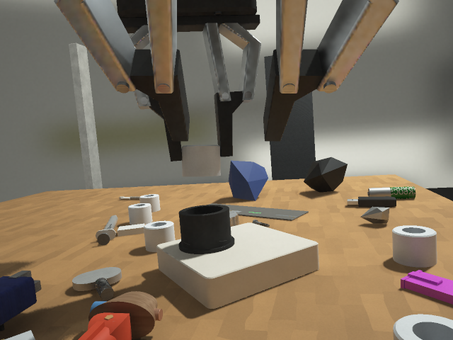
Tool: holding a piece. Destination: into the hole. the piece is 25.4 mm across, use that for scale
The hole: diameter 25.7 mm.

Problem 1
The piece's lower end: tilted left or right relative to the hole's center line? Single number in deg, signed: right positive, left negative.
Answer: -4
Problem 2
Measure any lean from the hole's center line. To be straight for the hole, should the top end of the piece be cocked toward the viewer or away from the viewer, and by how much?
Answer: Toward the viewer, 4°
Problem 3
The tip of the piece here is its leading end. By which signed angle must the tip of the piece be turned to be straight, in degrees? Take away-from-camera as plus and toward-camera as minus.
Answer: +4°
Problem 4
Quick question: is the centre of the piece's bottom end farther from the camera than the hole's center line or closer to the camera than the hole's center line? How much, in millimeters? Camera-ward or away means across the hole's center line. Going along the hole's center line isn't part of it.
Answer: Hard to tell from this view: probably between 15 mm closer and 1 mm closer. A closer look or another angle would help.
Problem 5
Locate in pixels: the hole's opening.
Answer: (204, 209)
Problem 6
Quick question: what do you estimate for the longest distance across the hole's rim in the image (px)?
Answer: 38 px
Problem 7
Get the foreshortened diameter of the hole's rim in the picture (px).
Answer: 8 px
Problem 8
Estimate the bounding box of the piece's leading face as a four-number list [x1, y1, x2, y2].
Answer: [182, 175, 220, 176]
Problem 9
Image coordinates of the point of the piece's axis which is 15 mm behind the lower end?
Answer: (201, 153)
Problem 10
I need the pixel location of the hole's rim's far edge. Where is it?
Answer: (203, 206)
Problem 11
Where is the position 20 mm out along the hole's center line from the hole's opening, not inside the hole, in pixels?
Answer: (201, 180)
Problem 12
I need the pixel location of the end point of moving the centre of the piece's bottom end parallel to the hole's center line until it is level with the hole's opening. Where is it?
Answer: (204, 210)
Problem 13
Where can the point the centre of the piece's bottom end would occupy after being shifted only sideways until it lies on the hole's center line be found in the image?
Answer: (201, 175)
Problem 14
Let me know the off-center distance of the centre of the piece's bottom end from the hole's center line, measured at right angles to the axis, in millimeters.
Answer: 3 mm
